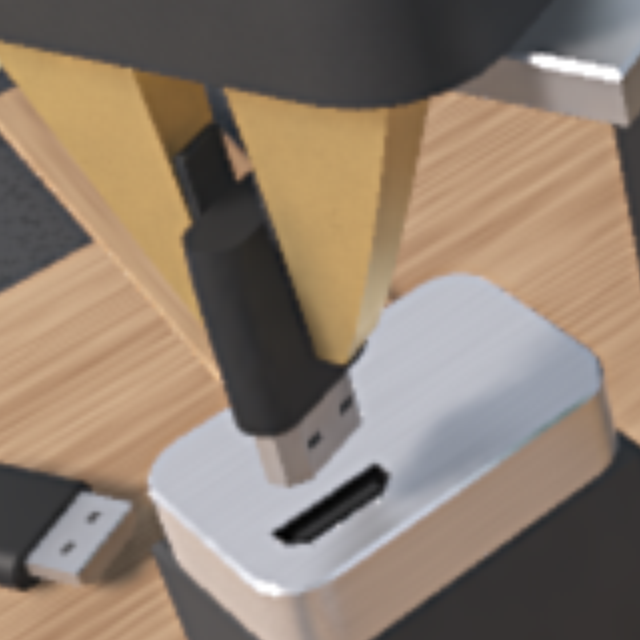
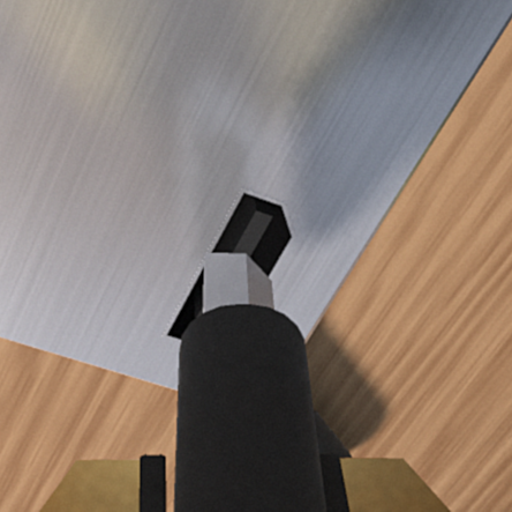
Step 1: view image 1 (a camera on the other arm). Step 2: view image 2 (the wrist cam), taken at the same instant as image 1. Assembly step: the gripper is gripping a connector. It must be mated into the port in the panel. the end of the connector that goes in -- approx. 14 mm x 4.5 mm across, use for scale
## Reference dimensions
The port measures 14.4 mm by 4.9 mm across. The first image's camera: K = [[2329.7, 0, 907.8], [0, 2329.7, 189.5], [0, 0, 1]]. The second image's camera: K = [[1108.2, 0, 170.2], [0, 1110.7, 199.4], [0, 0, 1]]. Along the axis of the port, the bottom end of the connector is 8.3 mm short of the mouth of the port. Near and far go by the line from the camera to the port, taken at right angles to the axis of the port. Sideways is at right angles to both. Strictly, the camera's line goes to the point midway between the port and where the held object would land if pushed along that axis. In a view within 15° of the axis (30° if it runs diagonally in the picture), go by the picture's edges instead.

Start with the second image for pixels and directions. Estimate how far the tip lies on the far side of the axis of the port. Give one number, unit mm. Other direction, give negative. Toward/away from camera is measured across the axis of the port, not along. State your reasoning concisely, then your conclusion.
The second image: tip at (235, 338), port at (233, 276)
The first image: tip at (321, 448), port at (336, 507)
Let g be the gap along the axis, d the offset away from the second image's camera, and s the offset to the right in the second image
s ≈ -0.3 mm
In the second image it looks 4.2 mm out along the axis: 0.61 g + 0.79 d = 4.2
In the first image it looks 6.7 mm out along the axis: 0.72 g - 0.54 d - 0.43 s = 6.7
Solving: g = 8.3 mm, d = -1.1 mm
So: -1.1

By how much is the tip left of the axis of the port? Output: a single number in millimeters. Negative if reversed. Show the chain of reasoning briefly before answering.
Tip at (235, 338), port at (233, 276)
Gap along the axis ≈ 8.3 mm
Pushed straight in, it lands at (228, 265)
Its miss has a component of 3.8 px left
Scale that way ≈ 13.33 px/mm
Offset = 3.8 / 13.33 = 0.3 mm
So: 0.3

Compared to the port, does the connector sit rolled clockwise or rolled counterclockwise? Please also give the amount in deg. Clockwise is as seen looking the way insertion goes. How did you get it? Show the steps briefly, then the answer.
Across its tip, its midline runs from (202, 337) to (268, 338)
Matched to the port, that would run from (205, 327) to (264, 348)
So it's rolled about 22° counterclockwise
So: Counterclockwise, 22°

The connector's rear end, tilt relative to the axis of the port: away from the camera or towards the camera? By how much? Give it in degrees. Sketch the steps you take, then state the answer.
If it were straight, the connector would be seen about 41° from end-on
It's seen about 37° from end-on
Its rear end leans 41 - 37 = 4° towards the camera, so its tip points away from the camera
So: Towards, 4°

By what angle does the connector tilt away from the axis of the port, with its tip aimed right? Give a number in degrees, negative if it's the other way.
2
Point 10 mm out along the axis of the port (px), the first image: (315, 444)
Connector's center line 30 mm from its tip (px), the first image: (258, 227)
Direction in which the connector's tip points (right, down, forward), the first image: [0.08, 0.82, 0.56]
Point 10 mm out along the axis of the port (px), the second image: (242, 367)
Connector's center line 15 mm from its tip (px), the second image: (241, 497)
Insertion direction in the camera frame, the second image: [-0.01, -0.56, 0.83]
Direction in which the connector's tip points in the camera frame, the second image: [0.03, -0.49, 0.87]
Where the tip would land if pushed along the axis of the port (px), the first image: (338, 500)

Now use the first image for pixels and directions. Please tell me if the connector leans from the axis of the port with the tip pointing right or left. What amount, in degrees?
Left, 1°

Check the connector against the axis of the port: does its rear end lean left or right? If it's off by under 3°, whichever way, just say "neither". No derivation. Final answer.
neither

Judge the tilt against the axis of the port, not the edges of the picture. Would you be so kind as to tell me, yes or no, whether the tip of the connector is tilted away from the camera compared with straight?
No

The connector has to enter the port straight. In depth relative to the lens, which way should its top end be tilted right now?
Toward the lens
